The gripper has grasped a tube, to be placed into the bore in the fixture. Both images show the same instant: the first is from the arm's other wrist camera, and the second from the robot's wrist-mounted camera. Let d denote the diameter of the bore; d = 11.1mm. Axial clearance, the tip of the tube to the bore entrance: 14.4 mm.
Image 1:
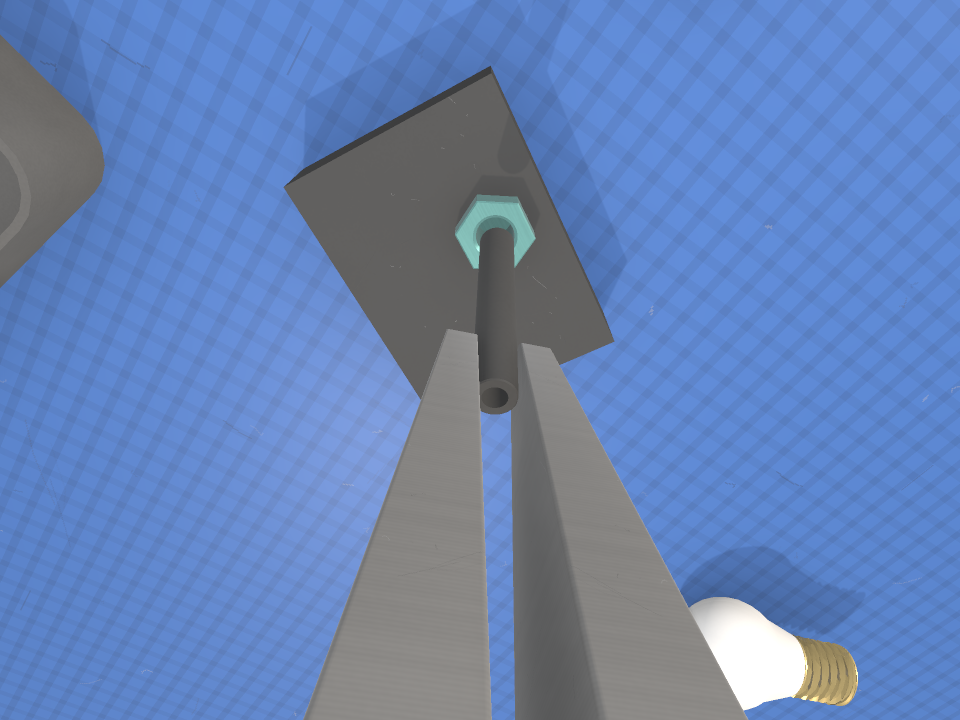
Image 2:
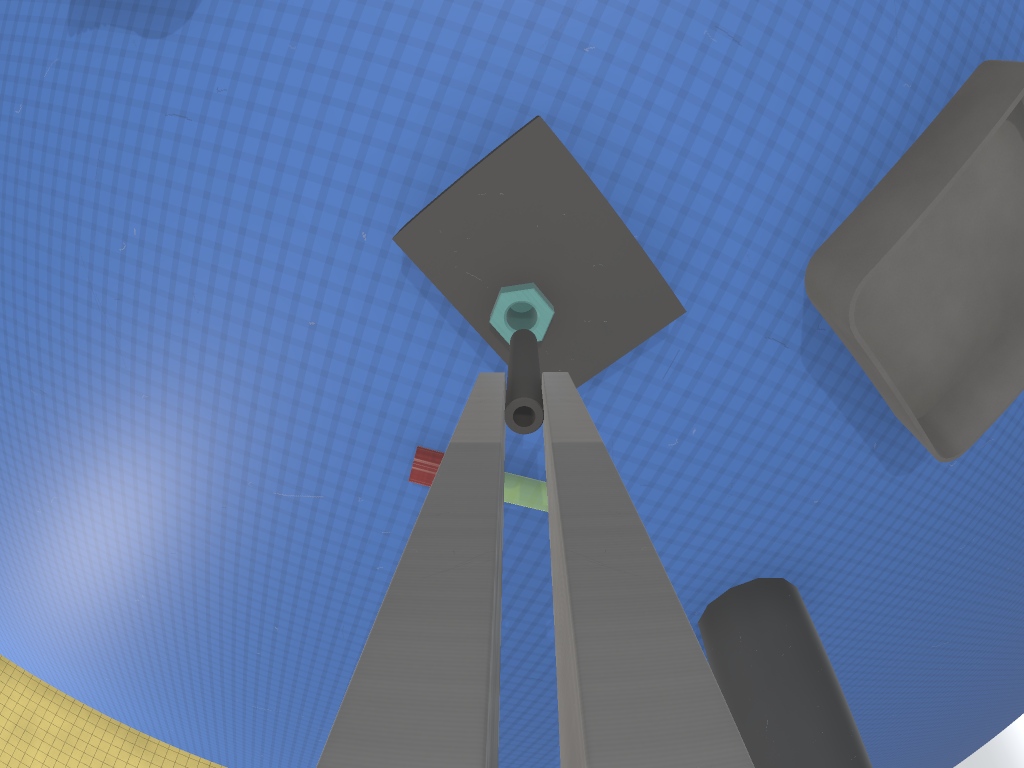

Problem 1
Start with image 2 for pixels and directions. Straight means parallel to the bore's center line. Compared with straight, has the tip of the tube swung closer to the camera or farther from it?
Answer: farther

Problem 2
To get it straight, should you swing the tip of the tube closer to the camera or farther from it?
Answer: closer

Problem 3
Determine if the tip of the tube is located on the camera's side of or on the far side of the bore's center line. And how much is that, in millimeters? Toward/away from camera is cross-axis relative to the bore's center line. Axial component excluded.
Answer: far side, 3.0 mm
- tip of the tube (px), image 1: [496, 243]
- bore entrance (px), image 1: [495, 237]
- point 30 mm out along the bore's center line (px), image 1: [496, 275]
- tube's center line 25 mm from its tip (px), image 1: [496, 292]
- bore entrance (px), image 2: [521, 317]
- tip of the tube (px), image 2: [523, 342]
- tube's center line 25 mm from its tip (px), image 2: [523, 364]
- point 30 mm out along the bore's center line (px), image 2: [522, 353]
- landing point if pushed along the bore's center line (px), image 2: [523, 325]
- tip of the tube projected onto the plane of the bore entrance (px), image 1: [496, 226]

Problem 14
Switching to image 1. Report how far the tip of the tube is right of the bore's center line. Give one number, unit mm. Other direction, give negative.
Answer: 0.4
